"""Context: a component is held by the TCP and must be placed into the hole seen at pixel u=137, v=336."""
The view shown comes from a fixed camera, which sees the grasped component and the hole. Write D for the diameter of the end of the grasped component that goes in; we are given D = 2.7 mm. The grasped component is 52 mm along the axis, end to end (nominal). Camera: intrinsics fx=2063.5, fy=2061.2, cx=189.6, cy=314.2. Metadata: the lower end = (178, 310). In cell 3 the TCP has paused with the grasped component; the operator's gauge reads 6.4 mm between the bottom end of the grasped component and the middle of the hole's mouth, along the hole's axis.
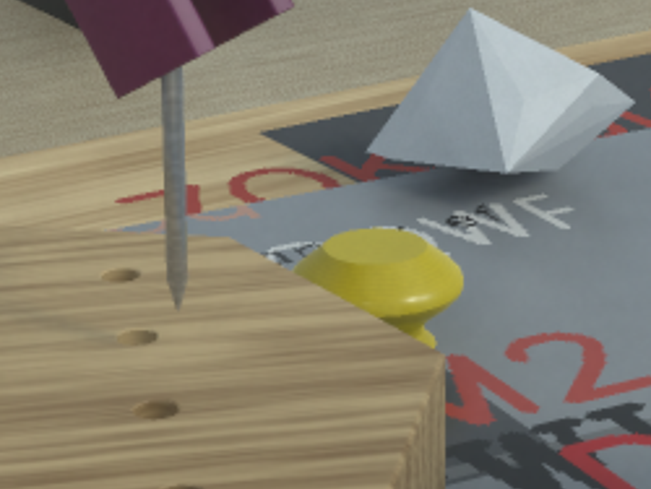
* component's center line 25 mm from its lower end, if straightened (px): (168, 118)
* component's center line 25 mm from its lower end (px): (172, 112)
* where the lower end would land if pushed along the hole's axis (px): (180, 356)
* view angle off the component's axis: 74 deg

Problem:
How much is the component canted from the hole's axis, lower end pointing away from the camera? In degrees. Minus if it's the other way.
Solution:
-6

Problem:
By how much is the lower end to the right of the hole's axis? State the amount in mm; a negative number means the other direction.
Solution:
5.4
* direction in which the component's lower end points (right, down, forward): [0.02, 0.96, 0.28]

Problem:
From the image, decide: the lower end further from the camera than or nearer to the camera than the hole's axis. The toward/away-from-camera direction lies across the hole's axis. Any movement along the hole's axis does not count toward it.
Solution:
nearer
